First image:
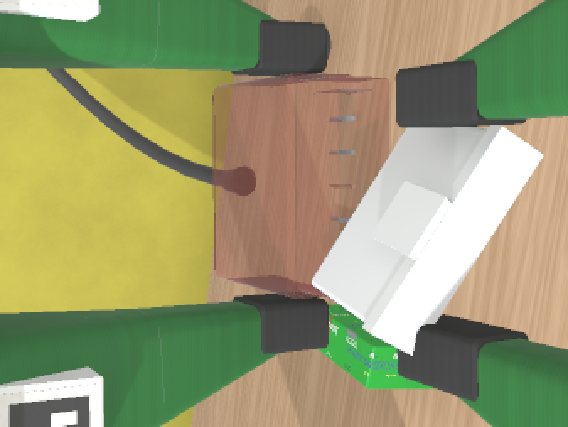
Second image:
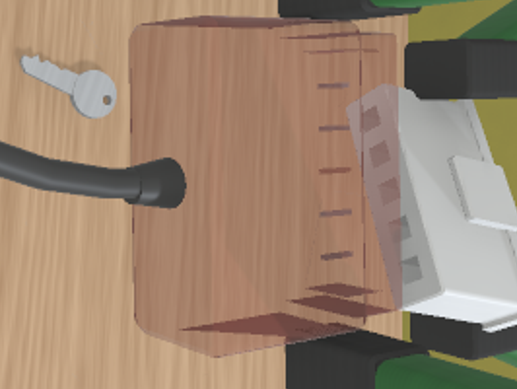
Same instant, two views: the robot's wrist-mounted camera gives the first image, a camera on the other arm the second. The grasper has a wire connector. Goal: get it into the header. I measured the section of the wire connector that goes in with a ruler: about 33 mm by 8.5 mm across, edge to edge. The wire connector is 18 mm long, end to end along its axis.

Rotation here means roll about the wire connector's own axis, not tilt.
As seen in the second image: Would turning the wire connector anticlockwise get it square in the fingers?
No

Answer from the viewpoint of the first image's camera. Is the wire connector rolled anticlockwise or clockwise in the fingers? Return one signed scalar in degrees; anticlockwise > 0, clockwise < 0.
-28

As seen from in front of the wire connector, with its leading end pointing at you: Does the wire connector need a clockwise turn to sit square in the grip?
Yes

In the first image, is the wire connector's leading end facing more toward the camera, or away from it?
Away

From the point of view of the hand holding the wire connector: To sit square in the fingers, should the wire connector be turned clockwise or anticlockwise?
Anticlockwise
